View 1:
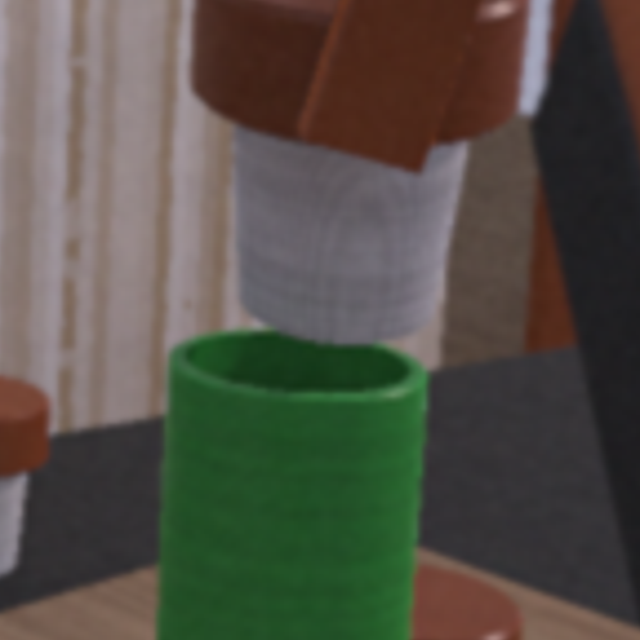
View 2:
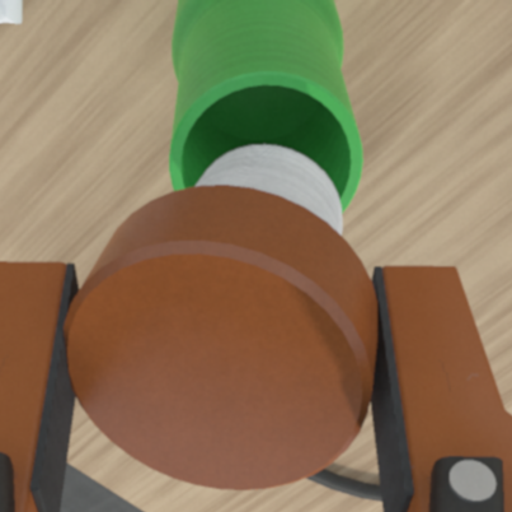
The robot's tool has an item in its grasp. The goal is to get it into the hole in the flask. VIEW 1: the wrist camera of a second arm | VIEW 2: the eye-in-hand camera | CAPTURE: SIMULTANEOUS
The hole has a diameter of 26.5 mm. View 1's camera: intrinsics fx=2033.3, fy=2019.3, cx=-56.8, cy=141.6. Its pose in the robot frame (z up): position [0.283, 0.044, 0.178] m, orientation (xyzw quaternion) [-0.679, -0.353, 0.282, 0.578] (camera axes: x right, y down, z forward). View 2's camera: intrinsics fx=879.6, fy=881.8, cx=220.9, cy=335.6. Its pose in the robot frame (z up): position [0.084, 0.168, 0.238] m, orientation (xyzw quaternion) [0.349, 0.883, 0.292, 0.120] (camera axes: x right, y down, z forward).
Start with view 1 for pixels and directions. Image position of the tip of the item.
(335, 301)

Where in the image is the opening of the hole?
(296, 361)

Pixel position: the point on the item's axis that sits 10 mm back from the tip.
(341, 223)

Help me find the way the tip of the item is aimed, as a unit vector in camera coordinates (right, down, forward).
[0.00, 0.93, 0.36]

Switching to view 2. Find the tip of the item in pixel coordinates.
(267, 214)

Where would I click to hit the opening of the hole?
(265, 167)

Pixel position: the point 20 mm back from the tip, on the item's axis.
(243, 286)

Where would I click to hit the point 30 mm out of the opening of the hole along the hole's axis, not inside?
(273, 271)

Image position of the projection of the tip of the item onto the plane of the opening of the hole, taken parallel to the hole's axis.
(265, 191)

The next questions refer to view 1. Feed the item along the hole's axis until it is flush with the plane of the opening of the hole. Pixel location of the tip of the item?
(332, 362)

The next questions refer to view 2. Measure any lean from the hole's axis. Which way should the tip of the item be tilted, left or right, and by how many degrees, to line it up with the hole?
Left, 11 degrees

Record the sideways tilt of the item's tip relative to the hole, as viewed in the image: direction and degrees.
Right, 11°

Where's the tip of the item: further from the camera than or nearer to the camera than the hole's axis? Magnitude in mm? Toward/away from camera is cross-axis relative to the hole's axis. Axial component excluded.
4 mm further

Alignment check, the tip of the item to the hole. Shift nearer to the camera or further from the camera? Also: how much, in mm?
4 mm nearer

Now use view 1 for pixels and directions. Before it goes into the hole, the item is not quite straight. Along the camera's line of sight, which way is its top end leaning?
Toward the camera

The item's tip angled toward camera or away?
away

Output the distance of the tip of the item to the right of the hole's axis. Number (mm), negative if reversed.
4

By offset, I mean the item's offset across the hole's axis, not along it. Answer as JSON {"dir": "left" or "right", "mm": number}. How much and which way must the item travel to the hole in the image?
{"dir": "left", "mm": 4}
